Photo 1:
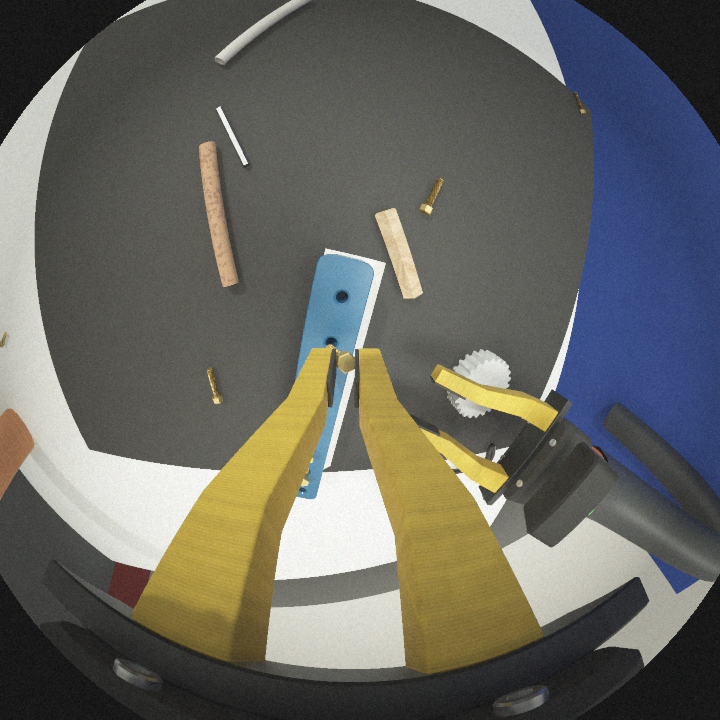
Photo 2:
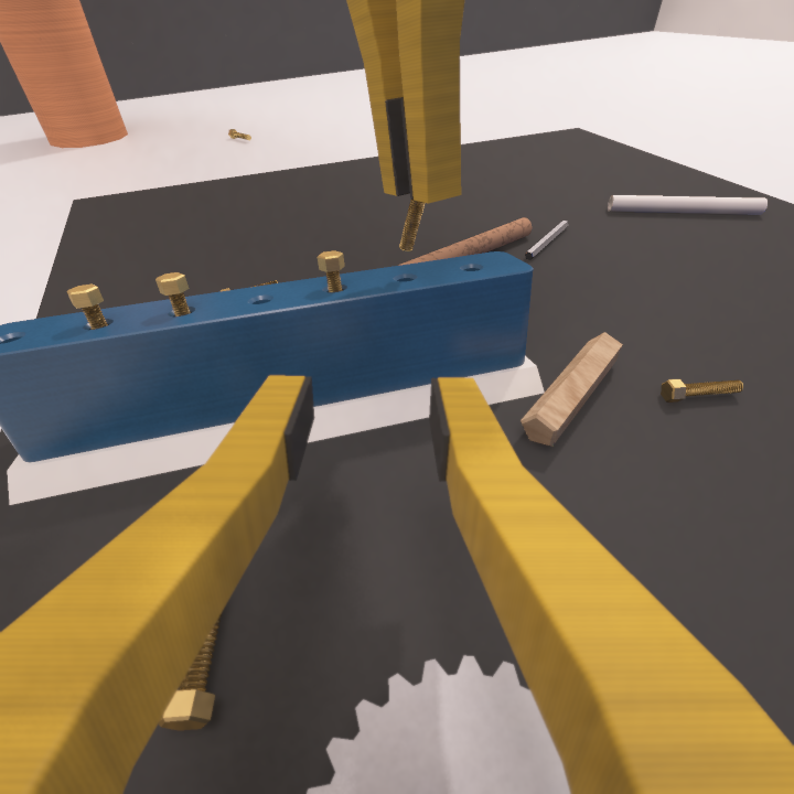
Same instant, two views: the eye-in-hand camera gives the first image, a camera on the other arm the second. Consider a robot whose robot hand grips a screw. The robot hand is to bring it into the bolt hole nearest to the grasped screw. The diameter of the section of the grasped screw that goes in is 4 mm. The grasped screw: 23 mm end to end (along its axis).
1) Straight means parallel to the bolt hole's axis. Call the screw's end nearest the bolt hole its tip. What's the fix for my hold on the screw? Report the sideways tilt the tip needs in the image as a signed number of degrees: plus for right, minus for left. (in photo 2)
17°
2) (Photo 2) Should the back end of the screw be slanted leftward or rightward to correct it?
It should be slanted leftward.
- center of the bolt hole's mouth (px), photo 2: (405, 277)
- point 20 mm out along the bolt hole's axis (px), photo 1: (326, 362)
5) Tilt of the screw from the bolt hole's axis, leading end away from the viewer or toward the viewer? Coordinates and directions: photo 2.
away
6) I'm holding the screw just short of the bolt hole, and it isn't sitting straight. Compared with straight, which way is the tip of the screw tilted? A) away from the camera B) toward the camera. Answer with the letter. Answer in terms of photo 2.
A
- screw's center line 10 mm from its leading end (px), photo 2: (414, 214)
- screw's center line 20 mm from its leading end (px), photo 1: (344, 361)
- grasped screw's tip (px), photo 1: (329, 349)
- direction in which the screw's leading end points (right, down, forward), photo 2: [-0.22, 0.67, 0.71]
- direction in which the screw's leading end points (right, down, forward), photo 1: [-0.36, -0.24, 0.90]
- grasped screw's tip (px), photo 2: (405, 248)
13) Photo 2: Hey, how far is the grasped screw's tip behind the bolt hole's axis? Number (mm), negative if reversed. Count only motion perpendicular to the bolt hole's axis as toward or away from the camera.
0
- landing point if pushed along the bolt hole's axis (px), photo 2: (407, 277)
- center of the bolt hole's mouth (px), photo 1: (331, 343)
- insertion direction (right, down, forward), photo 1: [-0.02, -0.40, 0.92]
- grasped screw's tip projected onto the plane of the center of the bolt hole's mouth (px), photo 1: (331, 342)
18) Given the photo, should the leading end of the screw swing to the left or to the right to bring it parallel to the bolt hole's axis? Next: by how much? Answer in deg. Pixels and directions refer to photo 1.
right, 17°
